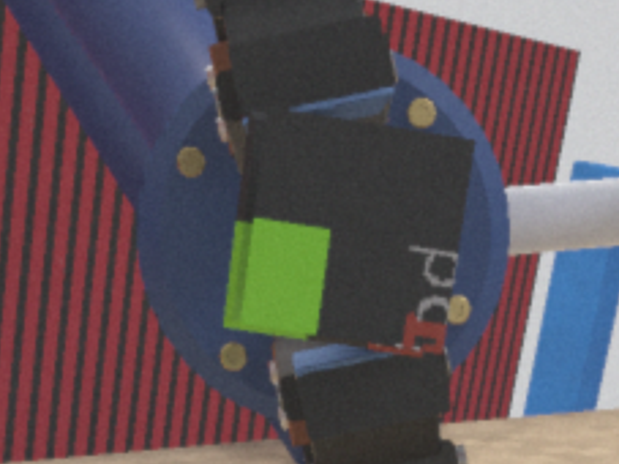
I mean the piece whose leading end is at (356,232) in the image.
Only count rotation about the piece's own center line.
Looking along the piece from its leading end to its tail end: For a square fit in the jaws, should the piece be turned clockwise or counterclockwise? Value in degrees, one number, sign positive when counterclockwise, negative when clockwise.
+19.8
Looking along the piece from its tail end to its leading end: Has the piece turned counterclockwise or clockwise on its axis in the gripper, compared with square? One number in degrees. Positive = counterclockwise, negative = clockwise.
+19.8
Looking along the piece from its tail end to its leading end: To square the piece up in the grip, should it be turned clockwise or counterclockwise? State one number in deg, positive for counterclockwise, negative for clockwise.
-19.8
